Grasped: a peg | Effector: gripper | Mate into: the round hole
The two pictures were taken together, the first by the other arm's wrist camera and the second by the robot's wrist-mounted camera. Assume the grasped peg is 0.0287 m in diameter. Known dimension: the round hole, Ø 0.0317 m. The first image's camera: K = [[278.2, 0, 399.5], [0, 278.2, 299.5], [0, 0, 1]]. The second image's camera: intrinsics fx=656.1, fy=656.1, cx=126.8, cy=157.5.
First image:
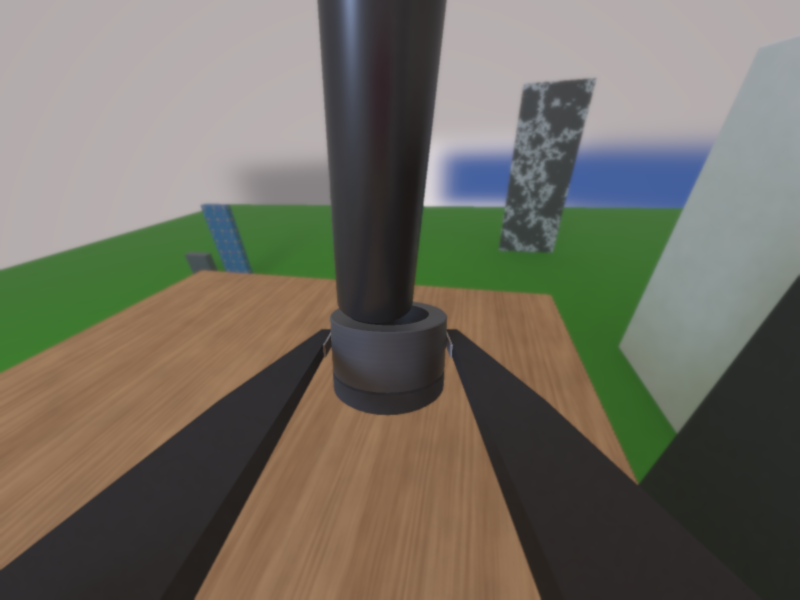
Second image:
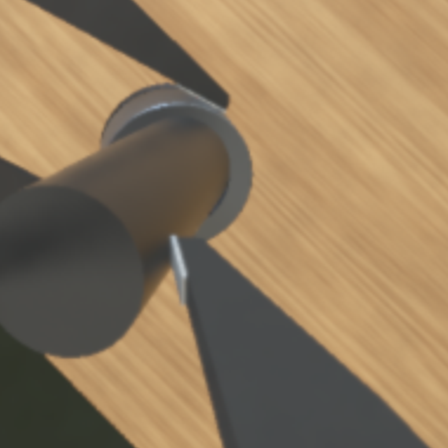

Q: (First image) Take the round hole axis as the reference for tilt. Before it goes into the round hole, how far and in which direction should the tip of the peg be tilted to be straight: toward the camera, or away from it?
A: 20.3° toward the camera

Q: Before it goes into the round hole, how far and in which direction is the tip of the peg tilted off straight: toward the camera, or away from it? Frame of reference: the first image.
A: 20.3° away from the camera

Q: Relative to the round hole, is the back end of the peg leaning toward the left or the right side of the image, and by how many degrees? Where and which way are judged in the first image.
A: Toward the right side, 2.2 degrees

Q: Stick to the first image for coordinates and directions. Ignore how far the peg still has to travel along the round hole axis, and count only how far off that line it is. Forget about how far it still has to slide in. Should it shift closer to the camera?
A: No

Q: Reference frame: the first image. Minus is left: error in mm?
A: -5 mm
